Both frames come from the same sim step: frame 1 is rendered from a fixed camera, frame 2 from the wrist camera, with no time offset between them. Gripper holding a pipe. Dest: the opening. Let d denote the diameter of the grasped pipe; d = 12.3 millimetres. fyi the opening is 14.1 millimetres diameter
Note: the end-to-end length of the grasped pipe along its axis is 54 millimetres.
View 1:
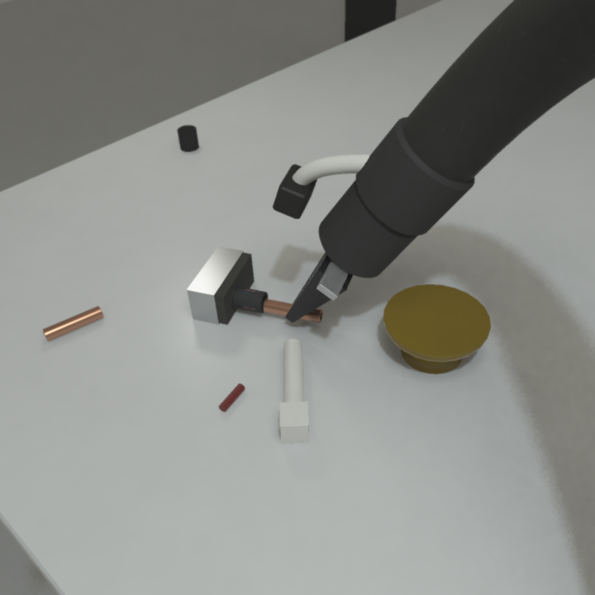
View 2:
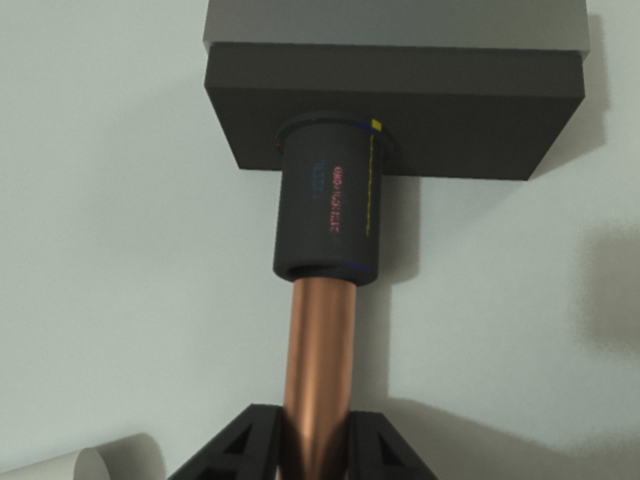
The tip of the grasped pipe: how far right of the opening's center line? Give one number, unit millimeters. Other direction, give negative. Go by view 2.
0.1

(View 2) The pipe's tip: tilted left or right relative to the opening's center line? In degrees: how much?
0°

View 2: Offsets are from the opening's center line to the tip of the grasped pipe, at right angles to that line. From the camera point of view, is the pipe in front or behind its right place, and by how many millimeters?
Behind, 2.8 mm
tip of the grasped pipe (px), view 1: (265, 305)
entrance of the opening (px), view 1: (264, 302)
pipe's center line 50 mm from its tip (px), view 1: (317, 315)
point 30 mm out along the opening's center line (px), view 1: (295, 308)
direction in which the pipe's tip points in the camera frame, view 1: [-0.95, -0.18, 0.26]
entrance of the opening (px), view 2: (325, 275)
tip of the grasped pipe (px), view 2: (324, 285)
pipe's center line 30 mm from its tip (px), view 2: (313, 448)
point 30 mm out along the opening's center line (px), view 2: (313, 441)
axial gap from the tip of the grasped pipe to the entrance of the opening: 1.3 mm
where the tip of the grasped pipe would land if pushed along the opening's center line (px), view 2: (325, 279)
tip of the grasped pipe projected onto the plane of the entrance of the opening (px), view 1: (264, 305)

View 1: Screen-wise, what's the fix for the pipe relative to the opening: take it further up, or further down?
Take it further up on the screen.
